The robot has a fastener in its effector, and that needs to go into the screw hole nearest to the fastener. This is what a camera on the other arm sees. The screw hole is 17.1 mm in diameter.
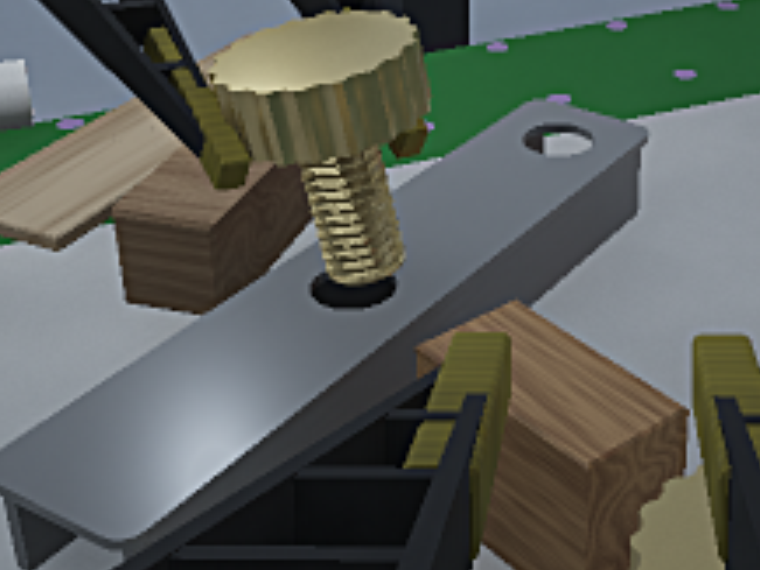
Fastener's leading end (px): (367, 265)
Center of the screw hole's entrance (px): (353, 286)
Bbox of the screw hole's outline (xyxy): [309, 263, 397, 310]
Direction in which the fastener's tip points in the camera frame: [0.14, 0.88, 0.45]
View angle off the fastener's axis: 62°
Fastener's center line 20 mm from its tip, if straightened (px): (361, 175)
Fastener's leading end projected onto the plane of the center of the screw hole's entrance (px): (368, 282)
